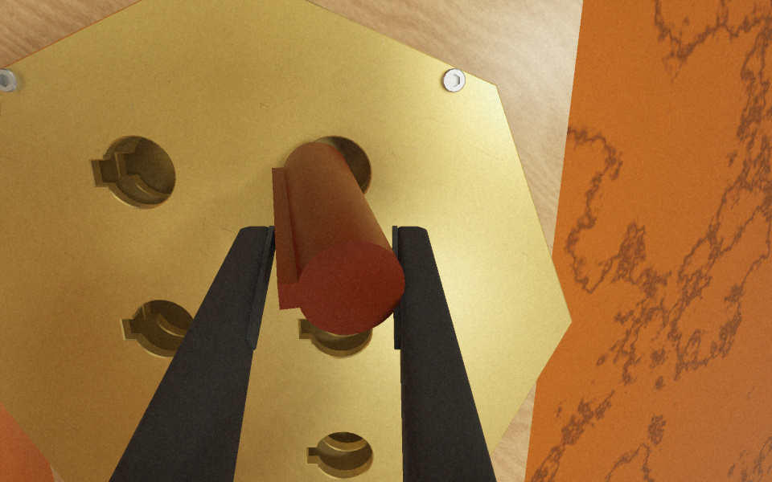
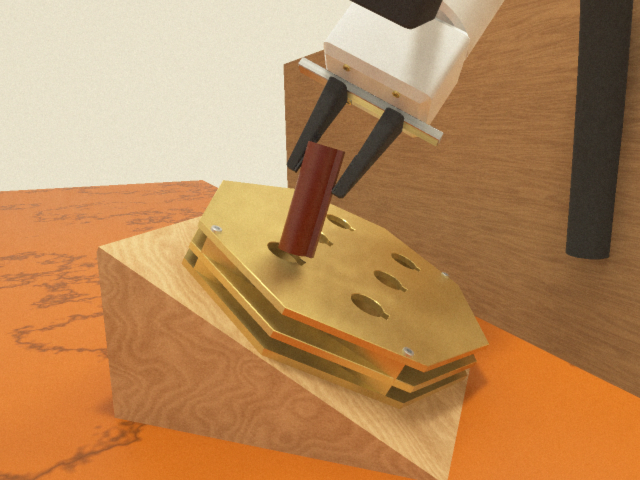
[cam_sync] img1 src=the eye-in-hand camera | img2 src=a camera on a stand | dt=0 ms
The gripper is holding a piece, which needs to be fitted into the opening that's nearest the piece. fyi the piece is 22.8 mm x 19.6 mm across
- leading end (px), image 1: [316, 173]
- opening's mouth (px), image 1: [334, 173]
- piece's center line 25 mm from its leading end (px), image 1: [325, 203]
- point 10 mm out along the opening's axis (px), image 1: [331, 179]
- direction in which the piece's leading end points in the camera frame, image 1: [-0.22, -0.43, 0.87]
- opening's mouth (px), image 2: [284, 251]
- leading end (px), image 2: [293, 251]
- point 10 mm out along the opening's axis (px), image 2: [290, 238]
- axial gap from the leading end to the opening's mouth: 3.9 mm
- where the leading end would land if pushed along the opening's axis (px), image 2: [290, 256]
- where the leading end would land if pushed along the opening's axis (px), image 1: [317, 171]

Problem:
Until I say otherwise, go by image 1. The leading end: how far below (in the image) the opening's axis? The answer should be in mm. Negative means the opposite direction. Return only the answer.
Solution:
-0.5

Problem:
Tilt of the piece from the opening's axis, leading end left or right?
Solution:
left

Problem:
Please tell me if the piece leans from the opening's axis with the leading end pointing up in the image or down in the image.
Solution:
up

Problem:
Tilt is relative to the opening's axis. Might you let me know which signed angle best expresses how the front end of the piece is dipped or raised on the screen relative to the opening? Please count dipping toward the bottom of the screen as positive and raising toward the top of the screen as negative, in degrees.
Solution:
-8°

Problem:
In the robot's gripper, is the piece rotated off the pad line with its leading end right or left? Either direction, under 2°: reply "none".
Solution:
left

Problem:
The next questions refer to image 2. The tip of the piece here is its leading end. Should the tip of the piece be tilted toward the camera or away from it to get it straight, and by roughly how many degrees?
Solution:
Away from the camera, 11°

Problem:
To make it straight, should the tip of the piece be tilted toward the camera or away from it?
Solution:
The tip should be tilted 11° away from the camera.

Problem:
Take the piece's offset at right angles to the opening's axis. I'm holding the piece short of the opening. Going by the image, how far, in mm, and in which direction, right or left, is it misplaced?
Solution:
4.9 mm, right

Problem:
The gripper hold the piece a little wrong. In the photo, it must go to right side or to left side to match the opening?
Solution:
Left side
